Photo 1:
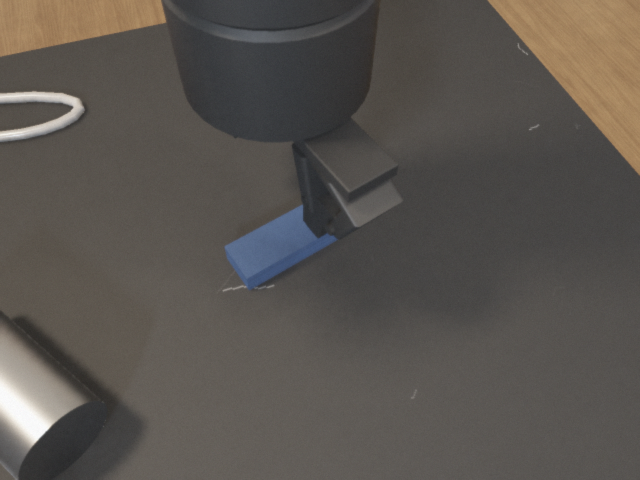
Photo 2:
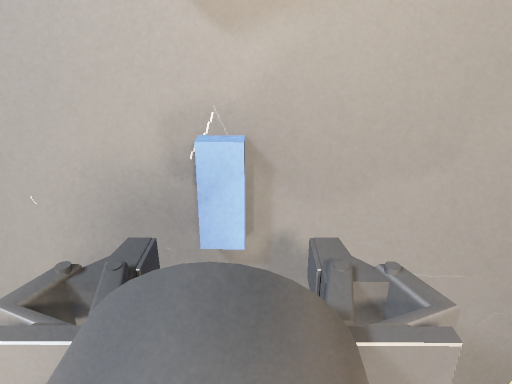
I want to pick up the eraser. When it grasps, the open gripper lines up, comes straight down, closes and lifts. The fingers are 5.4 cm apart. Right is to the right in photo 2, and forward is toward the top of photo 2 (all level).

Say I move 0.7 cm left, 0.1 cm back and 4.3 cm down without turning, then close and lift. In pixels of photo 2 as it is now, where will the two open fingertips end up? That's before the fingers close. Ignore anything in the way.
(167, 208) and (281, 208)

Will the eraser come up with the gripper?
Yes.
